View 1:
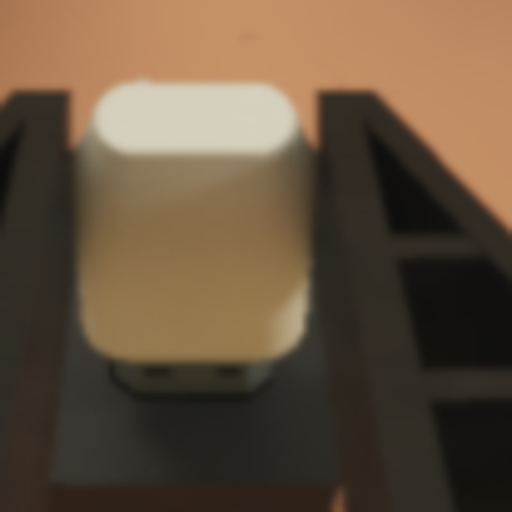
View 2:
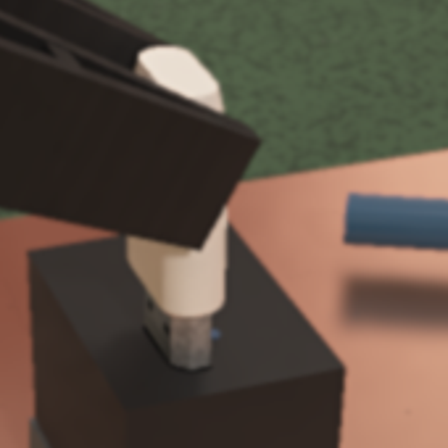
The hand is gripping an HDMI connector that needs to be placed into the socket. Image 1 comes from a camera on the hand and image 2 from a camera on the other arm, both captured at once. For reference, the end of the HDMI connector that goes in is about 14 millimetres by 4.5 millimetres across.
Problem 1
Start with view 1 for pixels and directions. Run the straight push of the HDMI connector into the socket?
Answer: Yes. It's lined up and straight, so guide it straight in.
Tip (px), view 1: [193, 372]
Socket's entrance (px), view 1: [192, 374]
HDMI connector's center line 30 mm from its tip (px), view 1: [194, 178]
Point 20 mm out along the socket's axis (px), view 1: [192, 252]
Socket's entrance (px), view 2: [173, 343]
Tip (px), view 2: [174, 342]
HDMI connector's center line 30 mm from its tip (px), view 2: [177, 130]
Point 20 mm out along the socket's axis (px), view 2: [174, 206]
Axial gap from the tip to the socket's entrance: 0.2 mm
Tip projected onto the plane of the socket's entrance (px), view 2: [174, 343]
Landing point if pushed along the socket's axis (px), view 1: [192, 373]
